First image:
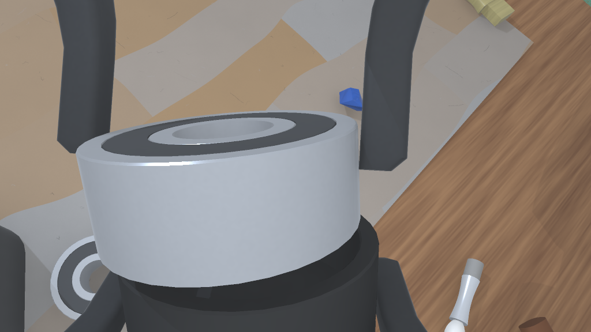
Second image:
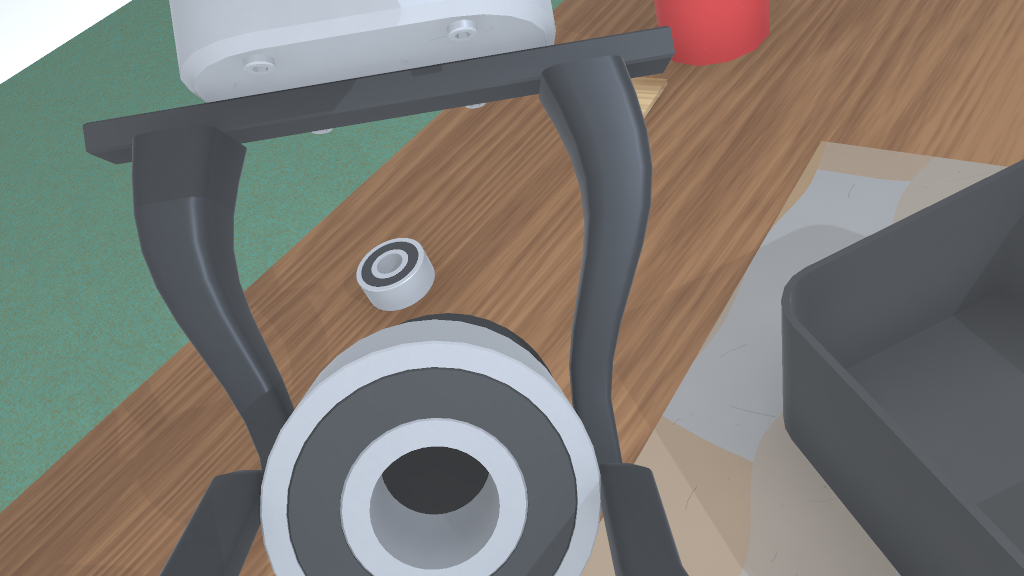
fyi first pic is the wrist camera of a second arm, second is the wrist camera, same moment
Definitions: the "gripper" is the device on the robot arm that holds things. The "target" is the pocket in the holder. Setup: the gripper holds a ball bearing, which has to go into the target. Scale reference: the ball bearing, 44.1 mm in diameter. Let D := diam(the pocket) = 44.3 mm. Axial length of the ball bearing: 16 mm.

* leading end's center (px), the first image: (234, 217)
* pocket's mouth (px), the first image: (251, 233)
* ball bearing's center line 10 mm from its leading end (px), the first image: (228, 163)
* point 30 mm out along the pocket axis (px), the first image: (243, 86)
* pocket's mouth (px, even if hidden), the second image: (440, 503)
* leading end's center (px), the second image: (435, 462)
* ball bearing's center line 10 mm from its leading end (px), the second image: (435, 489)
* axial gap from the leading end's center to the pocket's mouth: 8.0 mm
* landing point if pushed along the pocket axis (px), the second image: (438, 444)
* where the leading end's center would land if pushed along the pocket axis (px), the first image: (237, 257)

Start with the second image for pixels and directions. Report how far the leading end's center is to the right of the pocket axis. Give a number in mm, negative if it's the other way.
-1.5

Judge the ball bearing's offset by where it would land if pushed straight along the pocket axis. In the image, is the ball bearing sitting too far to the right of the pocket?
No

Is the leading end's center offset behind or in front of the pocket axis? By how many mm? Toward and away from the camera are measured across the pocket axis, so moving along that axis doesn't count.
in front, 9.9 mm

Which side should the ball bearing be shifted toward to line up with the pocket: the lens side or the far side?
the far side

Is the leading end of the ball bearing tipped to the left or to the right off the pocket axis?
left

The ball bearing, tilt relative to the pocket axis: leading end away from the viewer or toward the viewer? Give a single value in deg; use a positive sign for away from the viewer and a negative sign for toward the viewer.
0

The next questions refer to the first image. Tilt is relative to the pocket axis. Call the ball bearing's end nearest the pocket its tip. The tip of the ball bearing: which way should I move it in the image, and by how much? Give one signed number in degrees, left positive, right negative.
2°

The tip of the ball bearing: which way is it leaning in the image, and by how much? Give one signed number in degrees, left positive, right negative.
-2°
